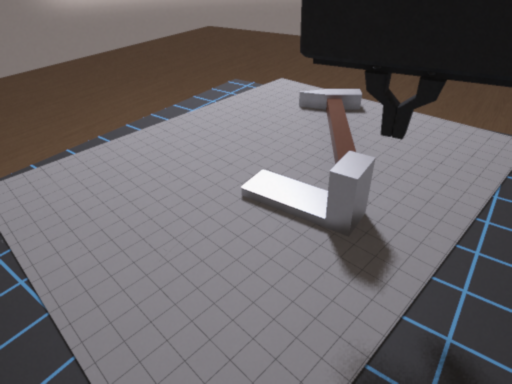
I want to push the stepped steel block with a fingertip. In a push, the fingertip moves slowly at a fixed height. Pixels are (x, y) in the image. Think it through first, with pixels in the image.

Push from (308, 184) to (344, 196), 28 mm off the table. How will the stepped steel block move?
Center of mass: (323, 194)
The line of the push goes through the center of mass.
That leaves almost no lever to turn it.
Answer: It slides along with almost no turn.
